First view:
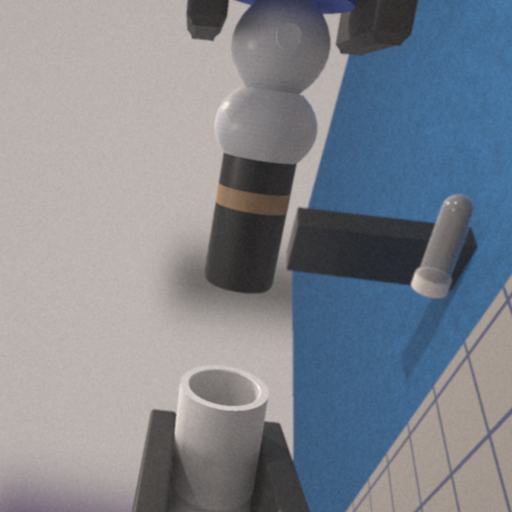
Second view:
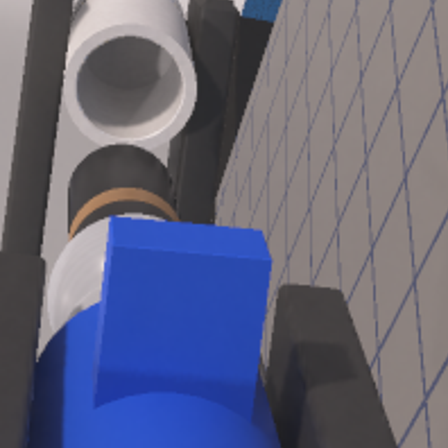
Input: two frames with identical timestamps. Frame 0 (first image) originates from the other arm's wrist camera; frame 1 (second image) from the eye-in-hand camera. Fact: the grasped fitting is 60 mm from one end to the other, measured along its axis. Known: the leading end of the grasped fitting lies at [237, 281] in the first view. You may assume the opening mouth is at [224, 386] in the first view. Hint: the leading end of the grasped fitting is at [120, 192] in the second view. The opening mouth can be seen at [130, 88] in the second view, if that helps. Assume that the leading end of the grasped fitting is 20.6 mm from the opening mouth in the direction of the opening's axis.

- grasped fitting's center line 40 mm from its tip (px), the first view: [288, 1]
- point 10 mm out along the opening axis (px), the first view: [231, 333]
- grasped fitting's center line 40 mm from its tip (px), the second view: [145, 405]
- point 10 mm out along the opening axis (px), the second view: [131, 117]
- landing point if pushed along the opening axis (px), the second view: [119, 123]
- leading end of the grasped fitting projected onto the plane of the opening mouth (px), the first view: [221, 399]

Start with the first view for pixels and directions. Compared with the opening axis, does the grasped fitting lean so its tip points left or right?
left

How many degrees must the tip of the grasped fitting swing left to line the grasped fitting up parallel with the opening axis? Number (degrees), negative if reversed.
-2

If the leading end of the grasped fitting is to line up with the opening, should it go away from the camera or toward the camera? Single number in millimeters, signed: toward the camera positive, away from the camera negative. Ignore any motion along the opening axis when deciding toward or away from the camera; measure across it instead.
-4.4

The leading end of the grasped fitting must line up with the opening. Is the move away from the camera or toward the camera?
away
